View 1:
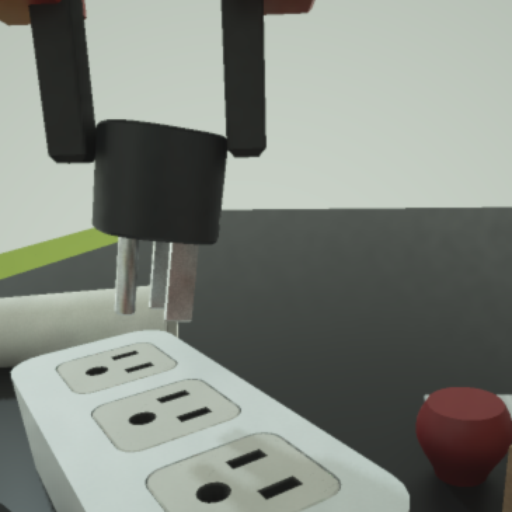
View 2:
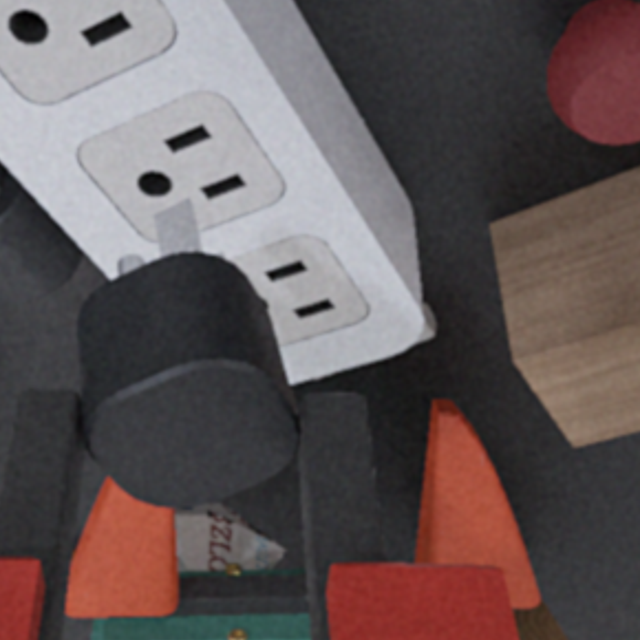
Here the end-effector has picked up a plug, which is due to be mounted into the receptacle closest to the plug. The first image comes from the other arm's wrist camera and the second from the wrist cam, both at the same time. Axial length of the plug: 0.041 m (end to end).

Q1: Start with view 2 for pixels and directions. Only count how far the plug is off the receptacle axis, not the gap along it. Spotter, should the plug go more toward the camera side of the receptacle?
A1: No
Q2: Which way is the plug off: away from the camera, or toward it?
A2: toward
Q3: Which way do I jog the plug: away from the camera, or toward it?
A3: away
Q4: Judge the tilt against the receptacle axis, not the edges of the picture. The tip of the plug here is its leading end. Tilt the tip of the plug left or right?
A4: Right
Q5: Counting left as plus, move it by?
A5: -1.6 mm
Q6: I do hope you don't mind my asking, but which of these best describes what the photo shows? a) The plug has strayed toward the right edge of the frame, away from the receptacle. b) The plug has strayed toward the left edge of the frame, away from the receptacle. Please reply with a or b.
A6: b
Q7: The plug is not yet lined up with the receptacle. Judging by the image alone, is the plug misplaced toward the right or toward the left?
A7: Toward the left
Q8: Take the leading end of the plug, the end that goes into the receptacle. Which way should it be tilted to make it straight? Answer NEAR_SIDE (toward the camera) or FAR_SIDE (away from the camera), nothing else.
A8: NEAR_SIDE
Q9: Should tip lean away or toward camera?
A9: toward
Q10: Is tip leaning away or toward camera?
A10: away
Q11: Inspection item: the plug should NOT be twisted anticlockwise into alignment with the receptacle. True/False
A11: False
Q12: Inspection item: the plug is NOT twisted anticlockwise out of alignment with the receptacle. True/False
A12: True
